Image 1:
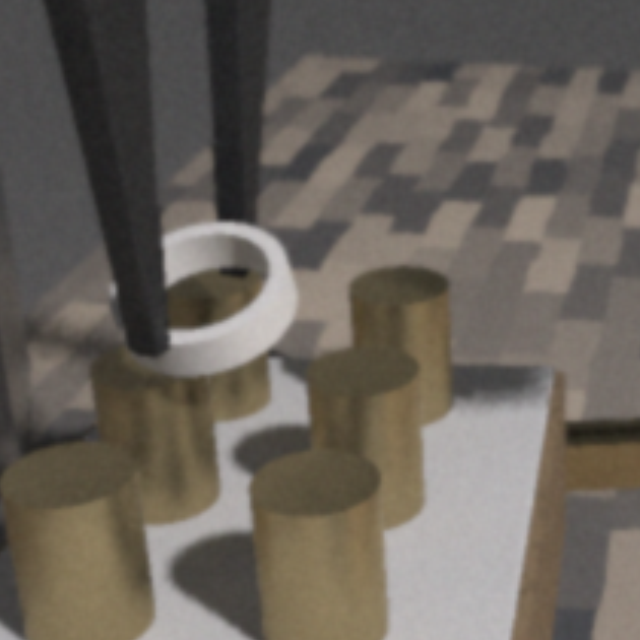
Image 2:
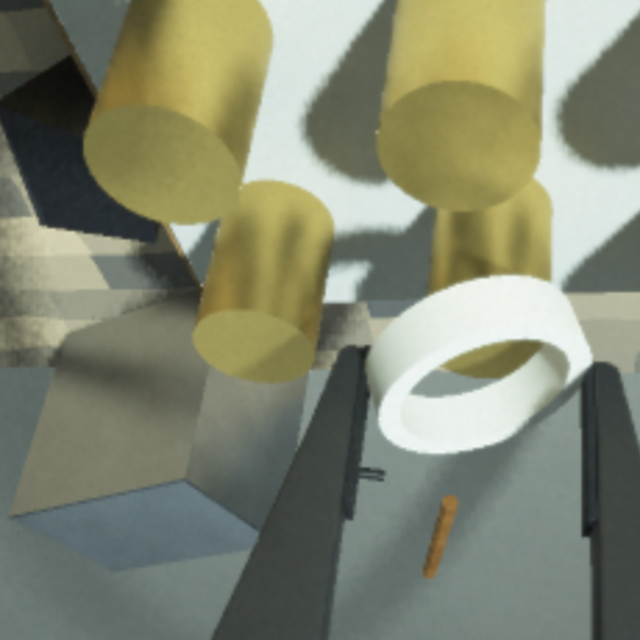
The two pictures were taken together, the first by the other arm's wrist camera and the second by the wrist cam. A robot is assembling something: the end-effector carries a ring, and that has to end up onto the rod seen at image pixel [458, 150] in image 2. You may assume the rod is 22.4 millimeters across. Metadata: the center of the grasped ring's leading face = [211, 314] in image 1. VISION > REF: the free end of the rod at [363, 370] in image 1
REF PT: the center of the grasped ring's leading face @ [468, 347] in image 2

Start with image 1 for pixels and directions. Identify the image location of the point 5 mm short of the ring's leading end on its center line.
[204, 295]

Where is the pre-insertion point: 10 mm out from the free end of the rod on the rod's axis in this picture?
[360, 325]

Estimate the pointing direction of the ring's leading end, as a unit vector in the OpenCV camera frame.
[0.06, 0.72, 0.69]

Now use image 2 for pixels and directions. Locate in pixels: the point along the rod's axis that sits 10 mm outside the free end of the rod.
[453, 205]

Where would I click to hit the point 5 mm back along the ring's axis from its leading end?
[478, 373]

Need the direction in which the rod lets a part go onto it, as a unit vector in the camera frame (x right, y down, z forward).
[0.08, -0.89, 0.45]

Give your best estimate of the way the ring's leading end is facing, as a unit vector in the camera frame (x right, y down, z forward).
[-0.27, -0.87, 0.41]

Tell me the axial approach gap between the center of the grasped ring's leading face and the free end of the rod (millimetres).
10.9

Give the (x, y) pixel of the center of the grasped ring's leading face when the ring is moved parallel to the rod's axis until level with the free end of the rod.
[472, 293]

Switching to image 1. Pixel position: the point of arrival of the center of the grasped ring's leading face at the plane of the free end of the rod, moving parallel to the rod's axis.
[216, 363]

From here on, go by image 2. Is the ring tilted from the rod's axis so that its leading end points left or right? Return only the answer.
left

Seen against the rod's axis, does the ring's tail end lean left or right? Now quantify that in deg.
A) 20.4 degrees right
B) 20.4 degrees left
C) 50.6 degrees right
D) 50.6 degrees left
A

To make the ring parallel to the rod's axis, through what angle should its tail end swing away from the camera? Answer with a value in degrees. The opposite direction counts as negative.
-1.4

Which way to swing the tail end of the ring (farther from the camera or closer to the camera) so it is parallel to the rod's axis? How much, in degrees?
1.4 degrees closer

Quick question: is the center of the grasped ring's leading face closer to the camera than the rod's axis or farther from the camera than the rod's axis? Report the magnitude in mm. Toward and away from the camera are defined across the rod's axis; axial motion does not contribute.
29.4 mm farther

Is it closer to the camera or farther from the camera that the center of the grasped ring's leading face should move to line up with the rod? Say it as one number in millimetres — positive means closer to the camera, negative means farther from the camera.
29.4
